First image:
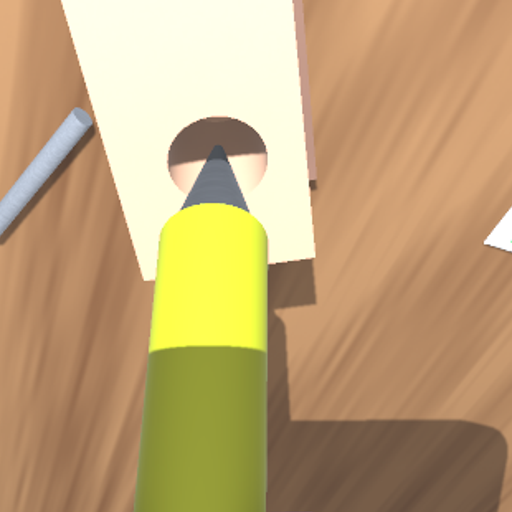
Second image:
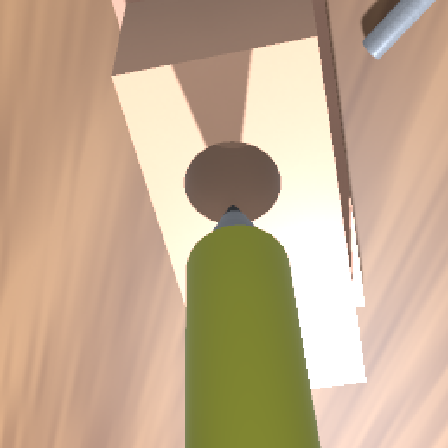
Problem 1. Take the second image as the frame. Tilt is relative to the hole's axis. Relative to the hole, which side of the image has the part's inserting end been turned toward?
Left
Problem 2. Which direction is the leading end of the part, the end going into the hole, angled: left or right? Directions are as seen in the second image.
left
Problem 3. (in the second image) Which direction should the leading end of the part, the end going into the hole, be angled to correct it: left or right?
right
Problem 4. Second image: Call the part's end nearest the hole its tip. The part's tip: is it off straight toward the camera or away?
Away, by 7°.
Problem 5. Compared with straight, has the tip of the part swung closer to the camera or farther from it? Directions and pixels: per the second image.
farther
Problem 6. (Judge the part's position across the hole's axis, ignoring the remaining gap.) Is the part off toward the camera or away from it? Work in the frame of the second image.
away
